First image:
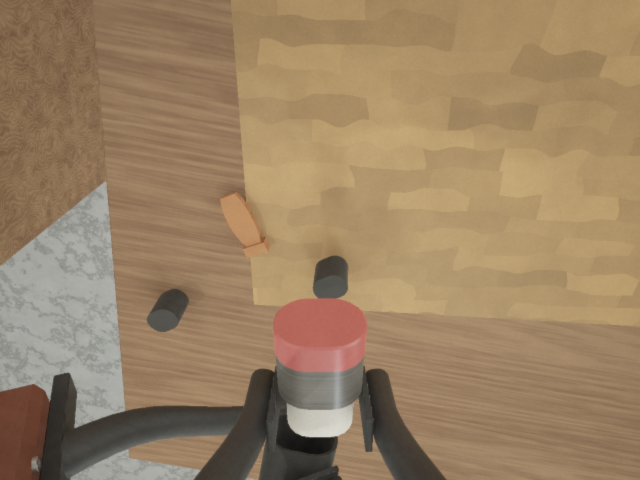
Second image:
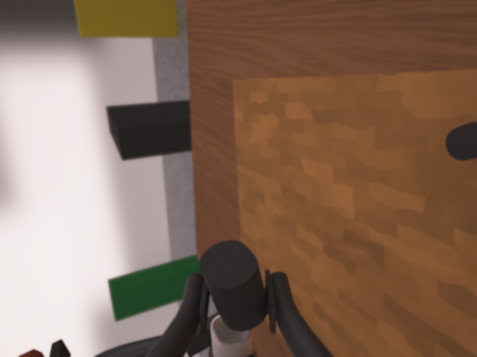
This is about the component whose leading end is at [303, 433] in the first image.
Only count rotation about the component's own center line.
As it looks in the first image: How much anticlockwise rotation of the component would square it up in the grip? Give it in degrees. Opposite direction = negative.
29
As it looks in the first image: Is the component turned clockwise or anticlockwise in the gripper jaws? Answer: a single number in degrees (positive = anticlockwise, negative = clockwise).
-29
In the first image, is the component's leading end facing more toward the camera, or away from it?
toward
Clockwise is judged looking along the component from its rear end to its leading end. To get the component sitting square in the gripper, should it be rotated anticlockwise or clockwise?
clockwise
